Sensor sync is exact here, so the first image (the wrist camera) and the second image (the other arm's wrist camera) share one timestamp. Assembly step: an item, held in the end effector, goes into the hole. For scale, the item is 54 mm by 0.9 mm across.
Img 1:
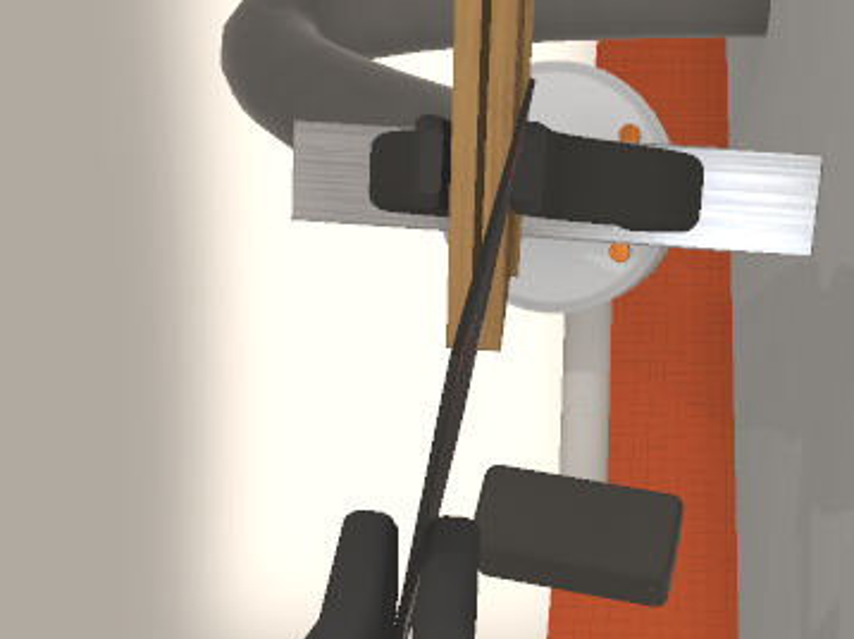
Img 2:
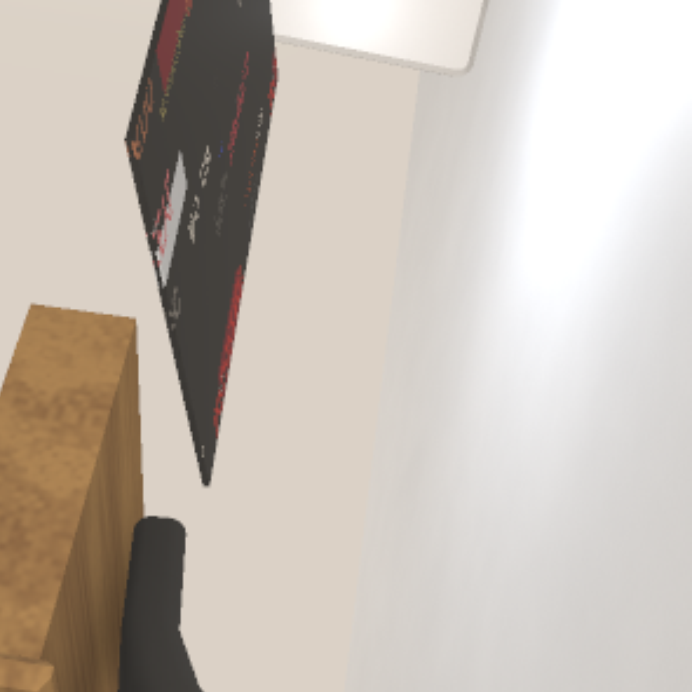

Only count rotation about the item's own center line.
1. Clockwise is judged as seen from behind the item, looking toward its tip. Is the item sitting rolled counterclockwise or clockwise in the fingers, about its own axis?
clockwise
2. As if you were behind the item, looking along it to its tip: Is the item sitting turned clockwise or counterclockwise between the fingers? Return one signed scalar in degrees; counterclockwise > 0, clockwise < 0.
-9
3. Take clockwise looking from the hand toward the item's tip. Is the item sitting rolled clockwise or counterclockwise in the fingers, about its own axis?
clockwise
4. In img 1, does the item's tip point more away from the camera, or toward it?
away
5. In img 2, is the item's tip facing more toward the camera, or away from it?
toward
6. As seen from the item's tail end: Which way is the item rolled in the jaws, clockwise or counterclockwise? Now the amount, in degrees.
9° clockwise
